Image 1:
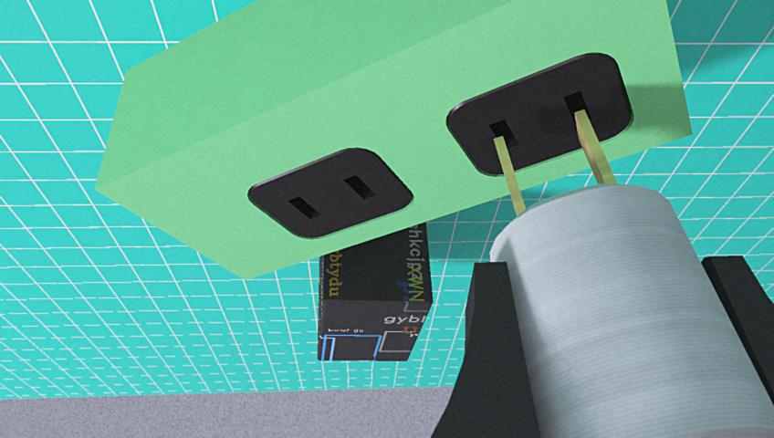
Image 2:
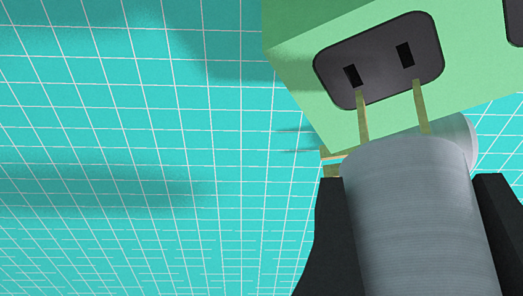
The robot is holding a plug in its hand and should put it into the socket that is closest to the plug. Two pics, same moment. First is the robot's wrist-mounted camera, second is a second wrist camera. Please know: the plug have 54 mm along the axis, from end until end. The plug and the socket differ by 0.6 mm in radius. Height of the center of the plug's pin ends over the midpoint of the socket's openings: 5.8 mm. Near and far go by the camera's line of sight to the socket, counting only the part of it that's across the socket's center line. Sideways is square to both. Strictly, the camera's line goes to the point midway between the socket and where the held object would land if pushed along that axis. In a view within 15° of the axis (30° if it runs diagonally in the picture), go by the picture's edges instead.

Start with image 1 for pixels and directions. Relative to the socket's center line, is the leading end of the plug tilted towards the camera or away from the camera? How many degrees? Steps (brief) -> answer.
If it were straight, the plug would be seen about 51° from end-on
It's seen about 48° from end-on
Its tail end leans 51 - 48 = 3° towards the camera, so its leading end points away from the camera
Answer: away, 3 deg

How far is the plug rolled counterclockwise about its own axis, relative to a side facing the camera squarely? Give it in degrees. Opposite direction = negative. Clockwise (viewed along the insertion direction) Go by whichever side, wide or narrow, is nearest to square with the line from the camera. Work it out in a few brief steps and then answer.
Across its leading end, its midline runs from (497, 150) to (585, 121)
Square to the camera, that would run from (498, 152) to (585, 119)
So it's rolled about 5° clockwise
Answer: -5

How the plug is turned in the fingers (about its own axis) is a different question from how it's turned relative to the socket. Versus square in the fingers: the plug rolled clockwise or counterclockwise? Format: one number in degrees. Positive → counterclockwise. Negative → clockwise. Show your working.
Across its leading end, its midline runs from (497, 150) to (585, 121)
Square in the fingers, that would run from (496, 139) to (584, 132)
So it's rolled about 20° counterclockwise
Answer: 20

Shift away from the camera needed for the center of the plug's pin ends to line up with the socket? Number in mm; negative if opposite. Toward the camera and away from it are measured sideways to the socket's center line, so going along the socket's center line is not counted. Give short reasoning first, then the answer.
Image 1: leading end at (540, 136), socket at (540, 121)
Image 2: leading end at (387, 92), socket at (378, 66)
Let g be the gap along the axis, d the offset away from image 1's camera, and s the offset to the right in image 1
s ≈ -0.4 mm
In image 1 it looks 2.2 mm out along the axis: 0.77 g + 0.64 d = 2.2
In image 2 it looks 6.5 mm out along the axis: 0.67 g - 0.74 d - 0.05 s = 6.5
Solving: g = 5.8 mm, d = -3.5 mm
Answer: 3.5

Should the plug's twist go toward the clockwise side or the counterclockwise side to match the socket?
counterclockwise

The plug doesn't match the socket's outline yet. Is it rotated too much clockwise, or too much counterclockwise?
It's rotated too much clockwise.

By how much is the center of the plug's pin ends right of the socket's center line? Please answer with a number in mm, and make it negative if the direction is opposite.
-0.4

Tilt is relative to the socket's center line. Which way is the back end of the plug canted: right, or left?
It's canted right.
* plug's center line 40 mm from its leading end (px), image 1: (627, 370)
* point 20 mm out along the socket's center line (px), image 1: (563, 221)
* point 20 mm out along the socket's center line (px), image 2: (397, 128)
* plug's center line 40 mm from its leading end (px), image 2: (414, 257)
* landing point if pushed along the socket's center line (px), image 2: (382, 76)
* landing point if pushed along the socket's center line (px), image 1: (534, 109)

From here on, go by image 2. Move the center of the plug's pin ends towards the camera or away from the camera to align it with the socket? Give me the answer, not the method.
towards

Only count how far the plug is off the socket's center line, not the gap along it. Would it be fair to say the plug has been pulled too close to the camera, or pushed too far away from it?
pushed
